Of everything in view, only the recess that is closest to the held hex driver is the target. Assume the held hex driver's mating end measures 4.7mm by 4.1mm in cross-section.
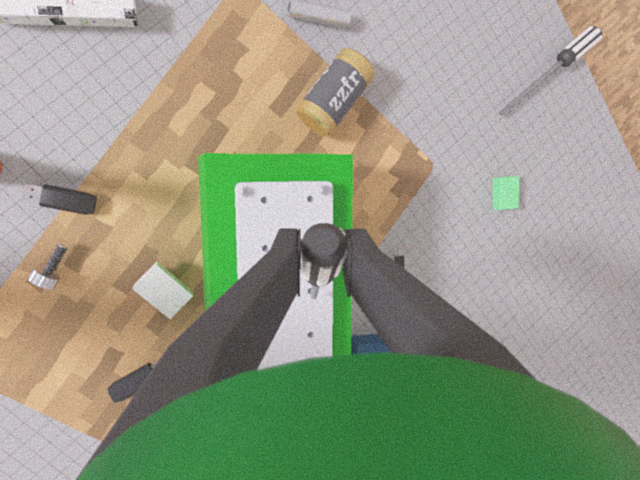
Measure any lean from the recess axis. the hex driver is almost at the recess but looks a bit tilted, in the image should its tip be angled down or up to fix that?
its tip should be angled up.
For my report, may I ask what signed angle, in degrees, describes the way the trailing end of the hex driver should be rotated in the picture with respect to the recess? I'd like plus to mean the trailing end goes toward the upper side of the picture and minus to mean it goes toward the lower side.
-25°
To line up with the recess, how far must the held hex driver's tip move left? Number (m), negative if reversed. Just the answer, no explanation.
-0.0012
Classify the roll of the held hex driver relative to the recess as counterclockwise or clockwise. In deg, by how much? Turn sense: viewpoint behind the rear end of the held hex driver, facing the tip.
Unclear from this view: probably between 19° clockwise and 16° counterclockwise. I'd look again from closer, or from another side.
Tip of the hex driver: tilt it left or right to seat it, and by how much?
Left by 14°
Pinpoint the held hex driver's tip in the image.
[313, 296]
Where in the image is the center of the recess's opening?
[310, 291]
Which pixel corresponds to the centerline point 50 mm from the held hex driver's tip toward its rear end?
[316, 283]
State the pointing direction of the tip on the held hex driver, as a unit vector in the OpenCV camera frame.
[-0.02, 0.27, 0.96]
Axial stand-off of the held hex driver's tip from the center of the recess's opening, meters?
0.0108 m
